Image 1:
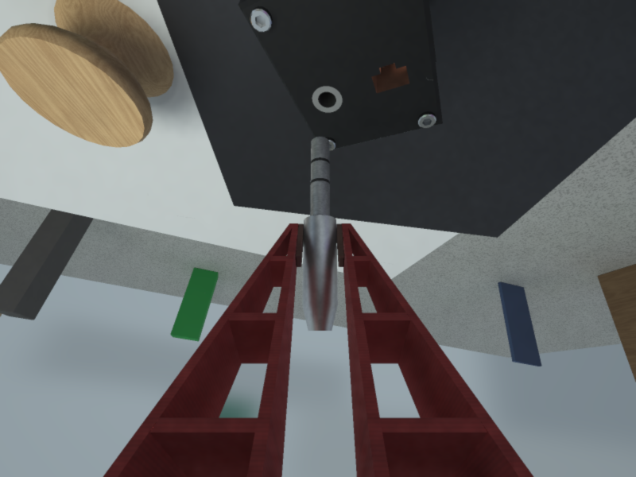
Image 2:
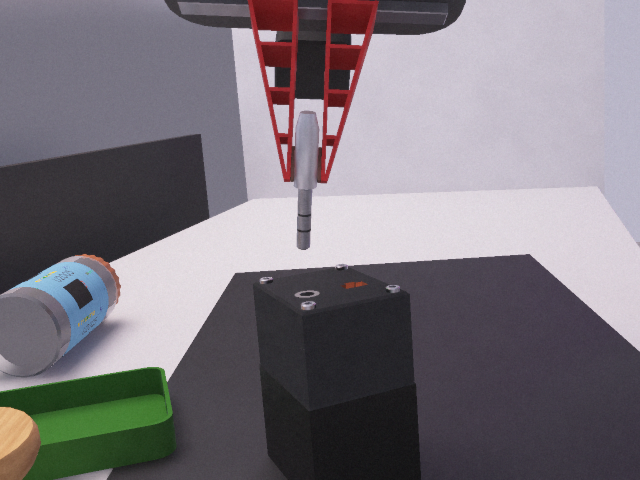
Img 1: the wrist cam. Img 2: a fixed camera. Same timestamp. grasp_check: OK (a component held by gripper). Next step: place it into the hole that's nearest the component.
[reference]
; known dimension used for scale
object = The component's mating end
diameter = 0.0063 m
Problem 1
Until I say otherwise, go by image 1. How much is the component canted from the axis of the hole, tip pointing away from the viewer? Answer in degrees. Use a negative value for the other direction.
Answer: -11

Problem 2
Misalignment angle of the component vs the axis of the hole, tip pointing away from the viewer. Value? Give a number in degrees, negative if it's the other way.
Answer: -11

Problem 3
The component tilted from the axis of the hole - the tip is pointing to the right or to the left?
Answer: left
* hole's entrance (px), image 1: (327, 99)
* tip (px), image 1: (320, 140)
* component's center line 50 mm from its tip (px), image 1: (320, 284)
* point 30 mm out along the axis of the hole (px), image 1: (317, 157)
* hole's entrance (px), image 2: (307, 294)
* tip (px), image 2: (303, 248)
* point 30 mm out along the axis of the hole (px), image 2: (301, 230)
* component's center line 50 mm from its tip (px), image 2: (306, 142)
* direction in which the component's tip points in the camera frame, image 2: [-0.04, 0.93, 0.38]
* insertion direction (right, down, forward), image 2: [0.08, 0.98, 0.19]
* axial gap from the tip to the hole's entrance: 21.9 mm
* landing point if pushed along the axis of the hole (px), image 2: (306, 294)
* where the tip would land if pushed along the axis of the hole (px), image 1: (326, 99)

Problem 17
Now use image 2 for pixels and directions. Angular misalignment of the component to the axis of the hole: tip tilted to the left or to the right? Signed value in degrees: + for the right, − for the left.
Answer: -6

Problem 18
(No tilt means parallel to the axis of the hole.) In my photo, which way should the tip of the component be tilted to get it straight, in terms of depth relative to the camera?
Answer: Toward the camera
